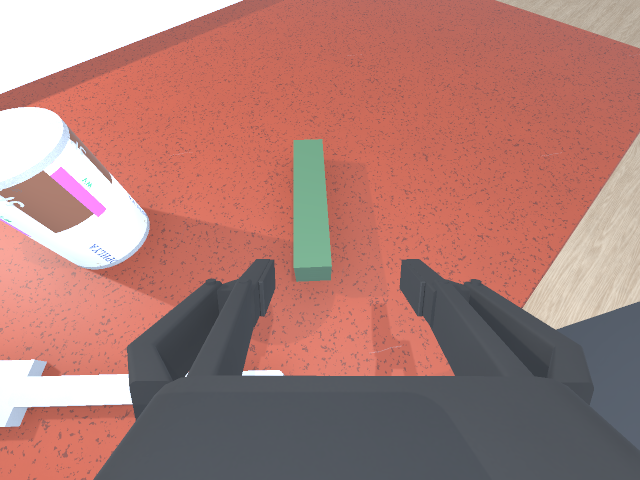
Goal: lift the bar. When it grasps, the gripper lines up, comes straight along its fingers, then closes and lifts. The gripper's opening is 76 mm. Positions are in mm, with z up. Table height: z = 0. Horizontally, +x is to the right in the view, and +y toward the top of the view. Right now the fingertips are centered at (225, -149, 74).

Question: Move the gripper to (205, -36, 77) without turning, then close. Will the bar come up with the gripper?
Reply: No

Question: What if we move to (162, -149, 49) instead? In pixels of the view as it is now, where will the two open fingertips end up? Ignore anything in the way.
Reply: (188, 289) and (299, 289)

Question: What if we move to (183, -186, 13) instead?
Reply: (225, 354) and (330, 354)

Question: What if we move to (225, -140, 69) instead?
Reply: (277, 263) and (396, 263)
